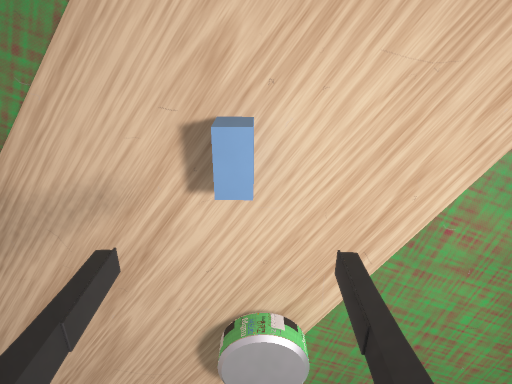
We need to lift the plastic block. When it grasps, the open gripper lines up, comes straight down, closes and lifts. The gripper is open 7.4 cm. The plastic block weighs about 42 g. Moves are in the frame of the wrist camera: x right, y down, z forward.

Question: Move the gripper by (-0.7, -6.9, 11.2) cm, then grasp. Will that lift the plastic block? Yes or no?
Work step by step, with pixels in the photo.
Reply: Open fingertips: (177, 123) and (286, 124)
Their height above the table: 1.9 cm
Way in: clear.
The fingers overlap it by 1.4 cm from their tips.
Width at the pads: 2.6 cm
Once gripped, the pads press on it head-on.
Weight: about 42 g
Center of mass: (234, 157), 2.4 cm horizontally from the middle of where it's gripped
The pads can hold that.
Answer: Yes

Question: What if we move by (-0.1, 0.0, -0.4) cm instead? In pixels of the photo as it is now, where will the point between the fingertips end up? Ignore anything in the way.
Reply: (223, 263)

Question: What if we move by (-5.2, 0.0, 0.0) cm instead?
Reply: (74, 260)

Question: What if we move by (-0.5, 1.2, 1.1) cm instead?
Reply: (217, 287)

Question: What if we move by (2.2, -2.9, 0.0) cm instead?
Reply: (290, 176)

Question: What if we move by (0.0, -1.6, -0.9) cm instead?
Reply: (224, 214)

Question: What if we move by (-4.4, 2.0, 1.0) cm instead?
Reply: (112, 308)

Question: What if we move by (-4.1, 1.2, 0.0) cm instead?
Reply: (106, 294)
